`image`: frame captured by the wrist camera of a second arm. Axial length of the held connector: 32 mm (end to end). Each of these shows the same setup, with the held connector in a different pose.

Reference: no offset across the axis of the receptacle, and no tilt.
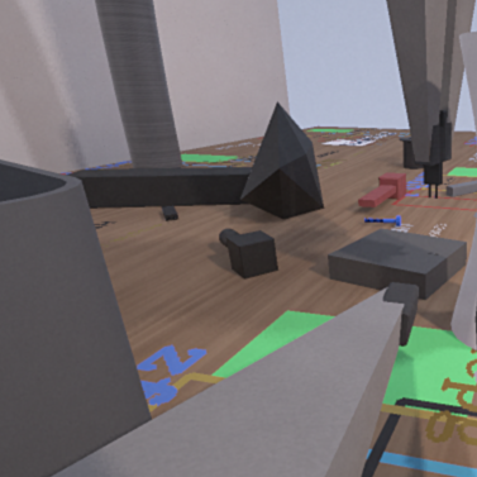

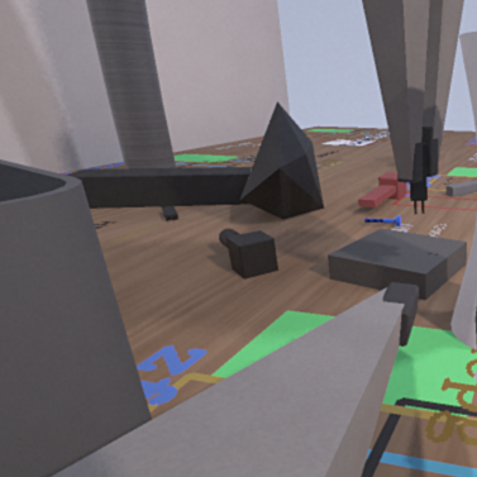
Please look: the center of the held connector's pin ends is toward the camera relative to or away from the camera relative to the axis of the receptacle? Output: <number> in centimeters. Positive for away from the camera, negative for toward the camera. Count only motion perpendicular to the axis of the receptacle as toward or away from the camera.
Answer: -0.25
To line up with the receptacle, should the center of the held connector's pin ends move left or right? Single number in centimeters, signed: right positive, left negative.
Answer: 0.64
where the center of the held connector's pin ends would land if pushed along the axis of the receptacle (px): (419, 255)
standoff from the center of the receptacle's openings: 2.09 cm

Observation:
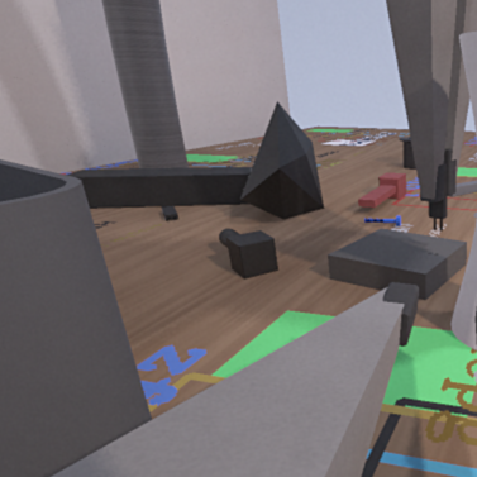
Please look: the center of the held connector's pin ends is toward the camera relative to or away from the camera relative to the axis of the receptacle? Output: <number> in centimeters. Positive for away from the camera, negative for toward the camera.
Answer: 0.47
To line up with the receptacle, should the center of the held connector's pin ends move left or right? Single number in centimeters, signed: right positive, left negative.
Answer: -0.25
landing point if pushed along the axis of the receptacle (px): (437, 250)
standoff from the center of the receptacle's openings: 1.05 cm

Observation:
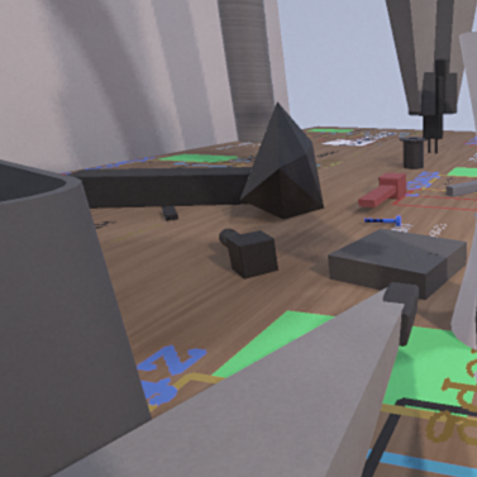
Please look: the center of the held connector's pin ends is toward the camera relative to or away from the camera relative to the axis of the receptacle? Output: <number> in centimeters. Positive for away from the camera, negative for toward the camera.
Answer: -0.02
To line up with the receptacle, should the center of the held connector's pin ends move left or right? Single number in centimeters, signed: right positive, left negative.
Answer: 0.01
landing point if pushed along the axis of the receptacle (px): (432, 253)
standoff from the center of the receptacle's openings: 4.83 cm

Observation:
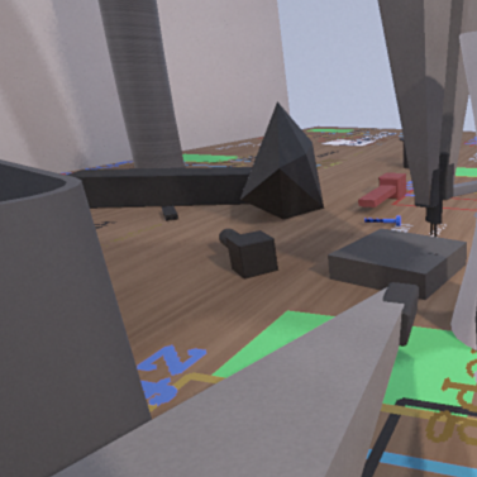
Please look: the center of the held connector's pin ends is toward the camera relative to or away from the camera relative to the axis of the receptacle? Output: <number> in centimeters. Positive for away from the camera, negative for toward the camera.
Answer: -0.01
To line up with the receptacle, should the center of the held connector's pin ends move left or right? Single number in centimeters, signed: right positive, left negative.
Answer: -0.02
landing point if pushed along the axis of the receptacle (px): (433, 253)
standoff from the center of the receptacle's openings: 0.93 cm

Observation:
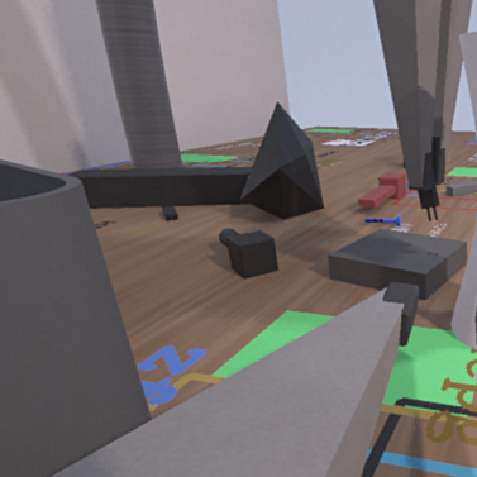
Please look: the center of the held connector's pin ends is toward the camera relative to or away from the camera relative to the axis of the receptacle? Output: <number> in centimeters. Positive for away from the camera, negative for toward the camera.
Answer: 0.14
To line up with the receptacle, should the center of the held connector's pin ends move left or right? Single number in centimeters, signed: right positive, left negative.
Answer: -0.03
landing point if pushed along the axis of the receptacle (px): (433, 252)
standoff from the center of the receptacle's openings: 1.66 cm
